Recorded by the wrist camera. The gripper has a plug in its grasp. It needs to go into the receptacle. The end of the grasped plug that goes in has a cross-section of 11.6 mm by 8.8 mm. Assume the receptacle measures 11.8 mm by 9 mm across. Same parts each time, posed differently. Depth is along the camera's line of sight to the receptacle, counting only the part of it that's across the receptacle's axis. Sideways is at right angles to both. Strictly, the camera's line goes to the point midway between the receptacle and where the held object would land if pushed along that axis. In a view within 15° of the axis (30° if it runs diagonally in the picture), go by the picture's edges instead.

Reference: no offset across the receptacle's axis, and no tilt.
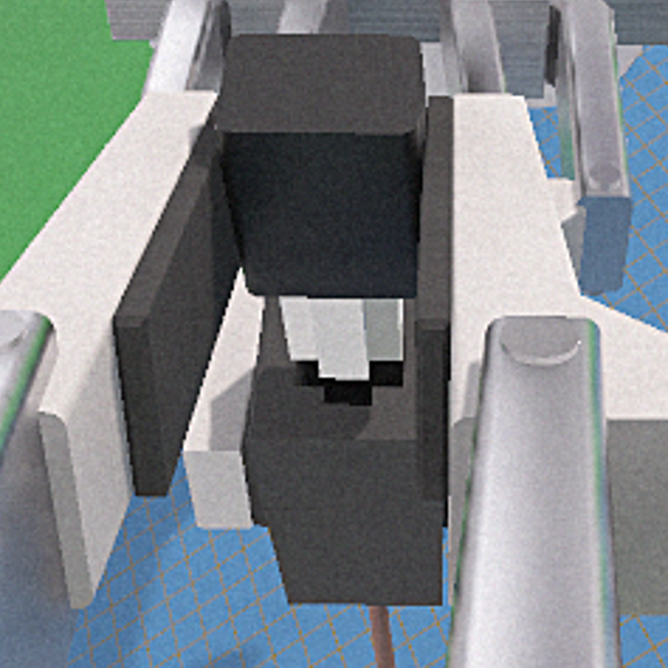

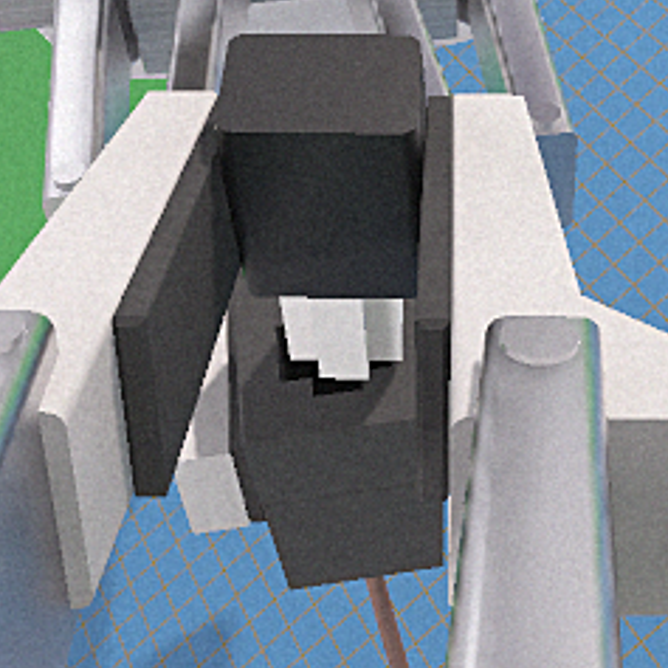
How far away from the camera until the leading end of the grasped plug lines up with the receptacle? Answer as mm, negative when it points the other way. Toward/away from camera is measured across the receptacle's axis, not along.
-0.5

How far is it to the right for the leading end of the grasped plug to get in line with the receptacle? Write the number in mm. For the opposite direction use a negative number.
-1.8

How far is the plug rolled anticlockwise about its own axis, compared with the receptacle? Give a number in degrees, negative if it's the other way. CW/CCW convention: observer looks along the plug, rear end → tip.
-9

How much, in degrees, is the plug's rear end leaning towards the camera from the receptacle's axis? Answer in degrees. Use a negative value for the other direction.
-4

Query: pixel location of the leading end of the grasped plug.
[347, 335]

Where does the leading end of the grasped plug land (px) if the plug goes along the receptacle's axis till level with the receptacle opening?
[348, 339]

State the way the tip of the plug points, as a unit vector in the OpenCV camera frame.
[0.00, 0.62, 0.79]

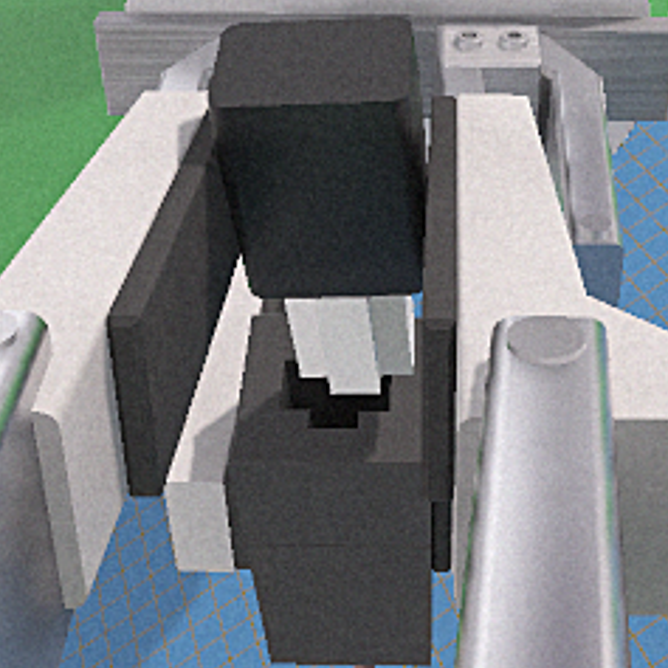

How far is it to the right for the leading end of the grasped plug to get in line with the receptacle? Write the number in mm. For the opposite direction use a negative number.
-2.7

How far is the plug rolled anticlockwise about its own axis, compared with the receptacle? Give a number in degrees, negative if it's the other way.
0

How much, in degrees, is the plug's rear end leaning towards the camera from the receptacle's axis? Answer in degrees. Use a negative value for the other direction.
-1

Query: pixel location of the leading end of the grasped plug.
[359, 352]

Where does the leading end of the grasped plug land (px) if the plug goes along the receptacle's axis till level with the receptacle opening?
[361, 384]

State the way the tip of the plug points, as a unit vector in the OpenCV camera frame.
[0.05, 0.71, 0.70]

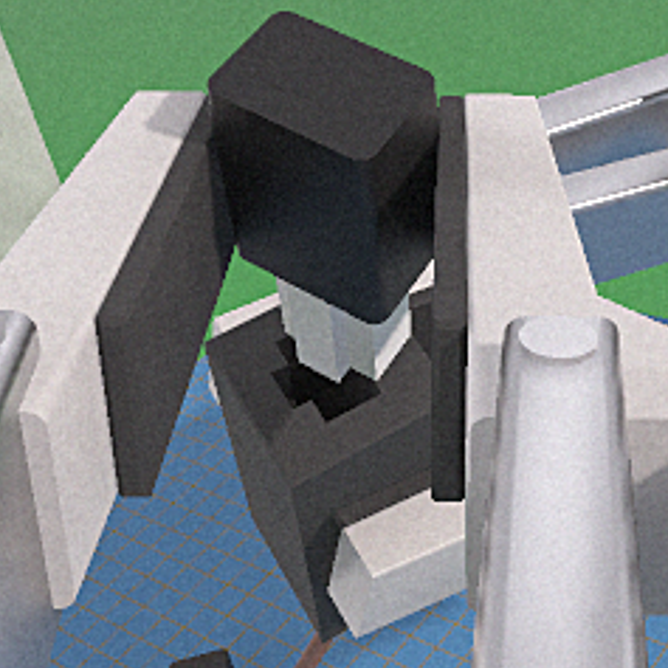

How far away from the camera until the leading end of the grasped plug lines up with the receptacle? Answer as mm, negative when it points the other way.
-1.0

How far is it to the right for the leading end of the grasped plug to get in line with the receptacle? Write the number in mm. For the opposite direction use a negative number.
-2.6

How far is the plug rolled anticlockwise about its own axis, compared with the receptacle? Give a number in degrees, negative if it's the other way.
27

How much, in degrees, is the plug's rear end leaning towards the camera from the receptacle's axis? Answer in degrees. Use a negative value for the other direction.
0

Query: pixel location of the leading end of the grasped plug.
[347, 335]

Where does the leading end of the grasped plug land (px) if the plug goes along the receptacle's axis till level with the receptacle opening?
[350, 356]

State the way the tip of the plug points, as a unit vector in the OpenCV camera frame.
[0.00, 0.62, 0.79]

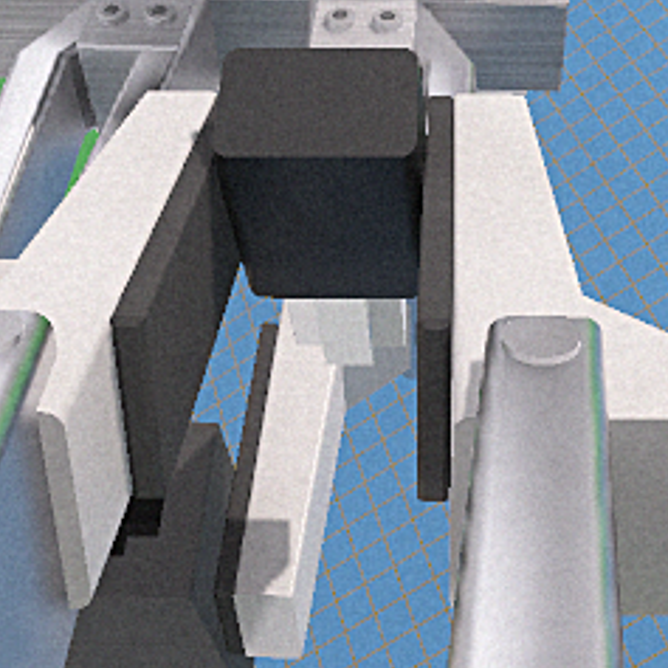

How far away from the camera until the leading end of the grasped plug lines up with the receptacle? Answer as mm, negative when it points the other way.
-6.4

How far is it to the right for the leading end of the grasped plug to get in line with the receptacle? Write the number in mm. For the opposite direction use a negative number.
-30.5

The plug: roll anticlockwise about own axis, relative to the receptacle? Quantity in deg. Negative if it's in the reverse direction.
1

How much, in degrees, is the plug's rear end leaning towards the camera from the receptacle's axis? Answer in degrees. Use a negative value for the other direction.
2

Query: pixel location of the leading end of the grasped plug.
[352, 319]

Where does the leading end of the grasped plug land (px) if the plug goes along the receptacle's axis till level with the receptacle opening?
[357, 362]

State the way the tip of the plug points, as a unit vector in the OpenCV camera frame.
[0.01, 0.54, 0.84]

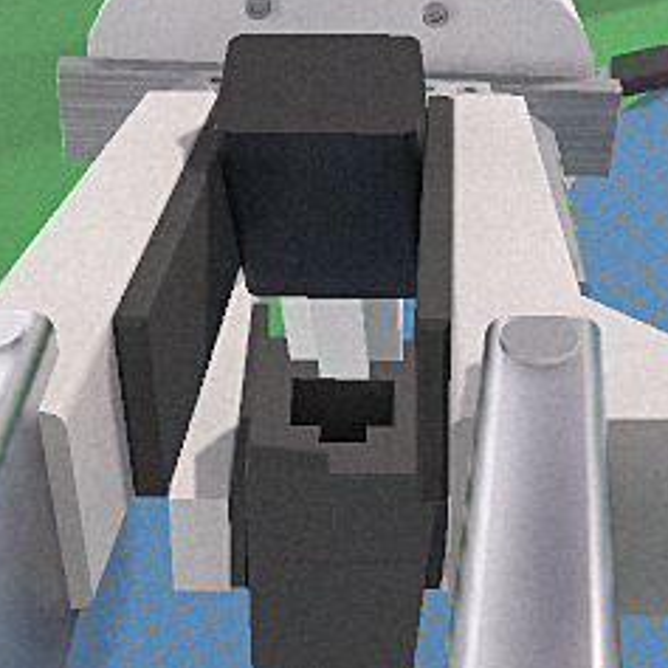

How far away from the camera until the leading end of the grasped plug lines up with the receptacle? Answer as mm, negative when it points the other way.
0.0

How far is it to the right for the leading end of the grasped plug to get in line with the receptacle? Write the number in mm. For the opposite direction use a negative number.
-0.1

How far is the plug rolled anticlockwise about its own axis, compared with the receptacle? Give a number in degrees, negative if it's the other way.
-3

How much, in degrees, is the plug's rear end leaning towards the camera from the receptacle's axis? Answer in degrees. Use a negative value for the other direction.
10

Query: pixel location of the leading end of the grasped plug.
[347, 335]

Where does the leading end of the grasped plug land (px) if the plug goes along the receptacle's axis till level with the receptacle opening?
[344, 402]

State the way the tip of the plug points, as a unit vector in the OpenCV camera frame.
[0.00, 0.62, 0.79]

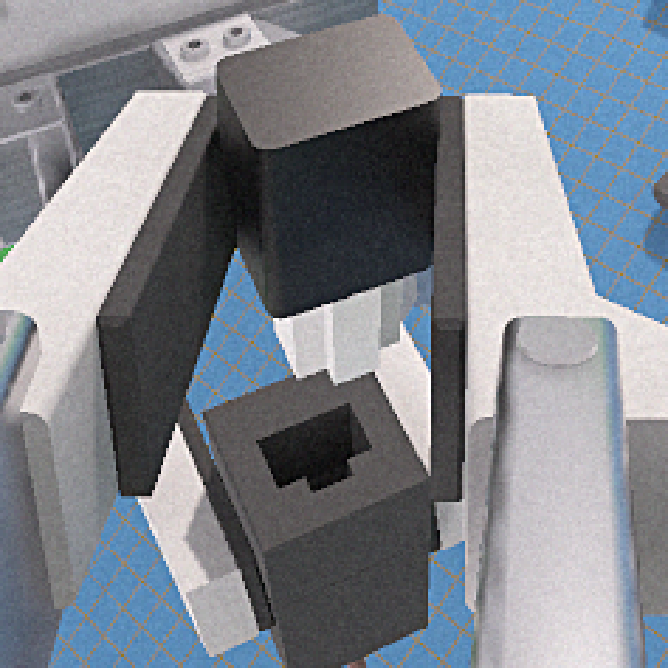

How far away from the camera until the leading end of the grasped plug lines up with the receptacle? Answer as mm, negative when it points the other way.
-2.3

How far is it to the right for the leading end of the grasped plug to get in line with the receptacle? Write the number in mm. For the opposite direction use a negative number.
-3.8

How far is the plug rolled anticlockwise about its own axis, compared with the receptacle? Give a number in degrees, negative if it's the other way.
-1

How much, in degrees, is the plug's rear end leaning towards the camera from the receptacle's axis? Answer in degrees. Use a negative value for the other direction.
0

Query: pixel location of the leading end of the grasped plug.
[337, 337]

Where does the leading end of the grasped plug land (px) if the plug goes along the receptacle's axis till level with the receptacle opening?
[344, 422]

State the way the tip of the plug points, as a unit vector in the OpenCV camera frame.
[-0.05, 0.63, 0.77]
